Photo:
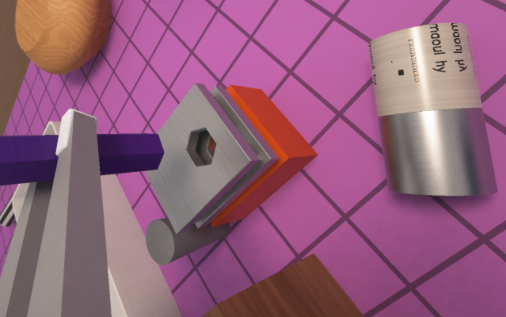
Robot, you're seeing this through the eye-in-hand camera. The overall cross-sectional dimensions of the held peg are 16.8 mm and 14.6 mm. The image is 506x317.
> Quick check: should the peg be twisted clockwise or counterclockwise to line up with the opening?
counterclockwise
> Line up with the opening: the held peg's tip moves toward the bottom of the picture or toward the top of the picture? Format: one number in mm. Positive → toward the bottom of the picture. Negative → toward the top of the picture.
-0.5
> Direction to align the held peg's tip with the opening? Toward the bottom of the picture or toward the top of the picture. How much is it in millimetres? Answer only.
0.5 mm up
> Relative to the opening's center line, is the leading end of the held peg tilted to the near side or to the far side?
near side
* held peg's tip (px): (153, 150)
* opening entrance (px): (200, 147)
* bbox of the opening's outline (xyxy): [186, 128, 215, 166]
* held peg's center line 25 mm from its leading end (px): (101, 153)
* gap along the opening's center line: 28.4 mm
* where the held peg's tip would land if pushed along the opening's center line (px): (198, 148)
